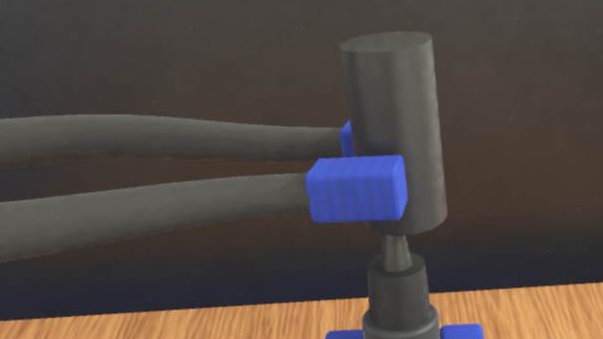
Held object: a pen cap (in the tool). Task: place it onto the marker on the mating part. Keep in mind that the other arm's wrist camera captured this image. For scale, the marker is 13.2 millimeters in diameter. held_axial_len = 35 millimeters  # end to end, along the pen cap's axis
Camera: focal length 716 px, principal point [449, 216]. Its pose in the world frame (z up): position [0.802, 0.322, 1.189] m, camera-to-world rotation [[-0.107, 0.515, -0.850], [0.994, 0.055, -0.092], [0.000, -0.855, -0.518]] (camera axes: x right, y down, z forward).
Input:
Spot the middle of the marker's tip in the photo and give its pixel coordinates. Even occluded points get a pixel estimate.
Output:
[393, 229]
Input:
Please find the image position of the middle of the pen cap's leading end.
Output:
[405, 217]
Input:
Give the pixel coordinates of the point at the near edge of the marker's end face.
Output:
[393, 233]
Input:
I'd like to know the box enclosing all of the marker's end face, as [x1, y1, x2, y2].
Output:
[383, 225, 403, 233]
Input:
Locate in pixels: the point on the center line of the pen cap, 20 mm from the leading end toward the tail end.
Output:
[394, 122]
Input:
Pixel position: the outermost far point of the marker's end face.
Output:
[393, 225]
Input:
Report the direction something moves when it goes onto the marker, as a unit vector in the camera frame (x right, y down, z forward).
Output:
[0.04, 0.92, 0.40]
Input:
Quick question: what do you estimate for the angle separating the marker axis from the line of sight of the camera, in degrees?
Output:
66
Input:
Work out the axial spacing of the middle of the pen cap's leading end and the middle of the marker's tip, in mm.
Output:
3
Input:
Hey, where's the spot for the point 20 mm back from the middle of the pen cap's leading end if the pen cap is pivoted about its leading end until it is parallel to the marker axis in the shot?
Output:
[399, 120]
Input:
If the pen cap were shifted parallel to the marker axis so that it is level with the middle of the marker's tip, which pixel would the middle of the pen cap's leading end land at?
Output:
[406, 229]
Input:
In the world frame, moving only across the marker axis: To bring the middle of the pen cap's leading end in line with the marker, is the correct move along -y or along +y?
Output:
-y
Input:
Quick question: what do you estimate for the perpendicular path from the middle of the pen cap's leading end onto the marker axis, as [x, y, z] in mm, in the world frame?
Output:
[0.0, -2.7, -0.1]
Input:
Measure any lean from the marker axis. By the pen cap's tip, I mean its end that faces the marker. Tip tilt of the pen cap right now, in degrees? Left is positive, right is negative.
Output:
-2°
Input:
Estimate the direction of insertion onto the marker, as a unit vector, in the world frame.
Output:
[0.13, 0.05, -0.99]
